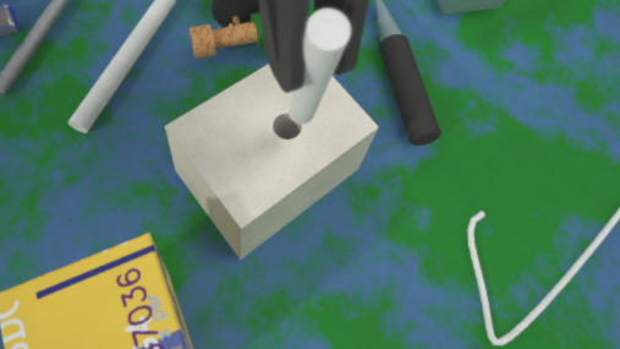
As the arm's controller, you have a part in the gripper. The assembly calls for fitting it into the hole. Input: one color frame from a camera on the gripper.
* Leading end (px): (301, 110)
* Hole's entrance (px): (287, 126)
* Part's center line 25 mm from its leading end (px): (308, 91)
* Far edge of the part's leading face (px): (304, 98)
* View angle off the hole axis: 26 degrees
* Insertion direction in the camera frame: [-0.16, 0.52, 0.84]
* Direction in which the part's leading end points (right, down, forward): [-0.14, 0.27, 0.95]

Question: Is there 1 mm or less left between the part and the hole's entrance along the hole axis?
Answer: No
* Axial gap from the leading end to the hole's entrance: 25.1 mm
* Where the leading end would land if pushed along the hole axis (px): (294, 144)

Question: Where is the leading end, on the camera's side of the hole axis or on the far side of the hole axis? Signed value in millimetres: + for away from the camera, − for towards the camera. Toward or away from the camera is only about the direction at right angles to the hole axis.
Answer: -6.4

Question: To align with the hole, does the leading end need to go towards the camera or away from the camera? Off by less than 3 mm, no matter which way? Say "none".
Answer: Away

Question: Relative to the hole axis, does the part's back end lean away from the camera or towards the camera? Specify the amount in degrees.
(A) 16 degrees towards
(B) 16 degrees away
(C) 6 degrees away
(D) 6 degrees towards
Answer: A
